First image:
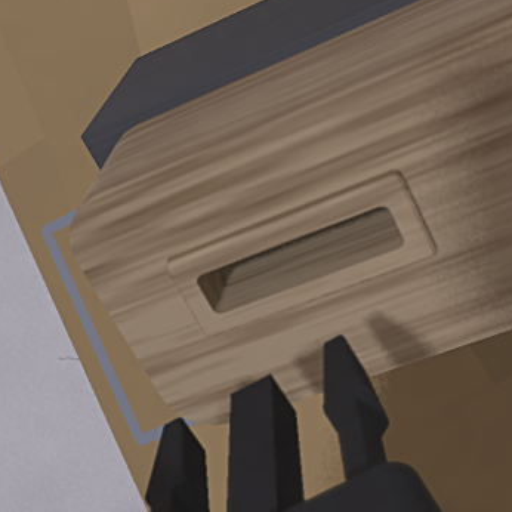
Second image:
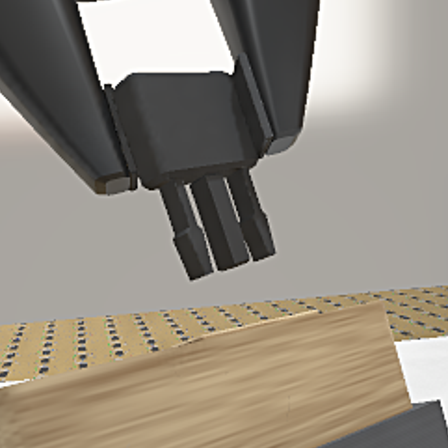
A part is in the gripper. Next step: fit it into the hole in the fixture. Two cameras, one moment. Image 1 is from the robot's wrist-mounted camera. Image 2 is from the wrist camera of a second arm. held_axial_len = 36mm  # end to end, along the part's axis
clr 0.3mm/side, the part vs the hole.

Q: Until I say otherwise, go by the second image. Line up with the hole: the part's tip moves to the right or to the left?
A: Left

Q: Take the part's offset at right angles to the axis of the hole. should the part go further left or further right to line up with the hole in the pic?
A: further left

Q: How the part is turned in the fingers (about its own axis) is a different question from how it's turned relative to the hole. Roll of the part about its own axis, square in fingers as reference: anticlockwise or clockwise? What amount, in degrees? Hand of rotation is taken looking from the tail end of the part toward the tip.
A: Anticlockwise, 31.2 degrees

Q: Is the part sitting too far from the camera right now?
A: Yes

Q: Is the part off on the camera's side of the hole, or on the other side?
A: the other side

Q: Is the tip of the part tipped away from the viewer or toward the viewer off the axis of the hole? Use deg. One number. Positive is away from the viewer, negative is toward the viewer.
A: 5.9

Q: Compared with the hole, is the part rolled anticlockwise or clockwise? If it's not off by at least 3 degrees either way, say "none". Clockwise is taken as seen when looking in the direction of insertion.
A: Anticlockwise

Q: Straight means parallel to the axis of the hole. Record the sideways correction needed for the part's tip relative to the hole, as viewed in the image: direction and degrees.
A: Left, 3.3°

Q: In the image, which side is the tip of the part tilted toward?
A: Right
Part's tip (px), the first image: (263, 399)
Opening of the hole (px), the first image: (298, 261)
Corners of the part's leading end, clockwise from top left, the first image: (161, 425), (342, 333), (367, 372), (188, 463)
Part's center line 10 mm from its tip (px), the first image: (265, 480)
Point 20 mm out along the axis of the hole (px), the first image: (293, 400)
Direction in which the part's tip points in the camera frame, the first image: [0.00, -0.24, 0.97]
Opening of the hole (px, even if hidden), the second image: (245, 327)
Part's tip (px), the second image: (234, 267)
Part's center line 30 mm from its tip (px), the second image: (182, 111)
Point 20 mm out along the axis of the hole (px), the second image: (215, 217)
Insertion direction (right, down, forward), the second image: [0.26, 0.96, -0.03]
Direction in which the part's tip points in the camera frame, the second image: [0.32, 0.94, 0.07]
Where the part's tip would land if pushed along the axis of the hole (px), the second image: (251, 328)
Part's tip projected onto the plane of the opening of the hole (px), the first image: (270, 319)

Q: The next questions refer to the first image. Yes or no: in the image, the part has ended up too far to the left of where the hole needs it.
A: Yes

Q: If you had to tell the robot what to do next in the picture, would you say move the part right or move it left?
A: I'd say move it right.
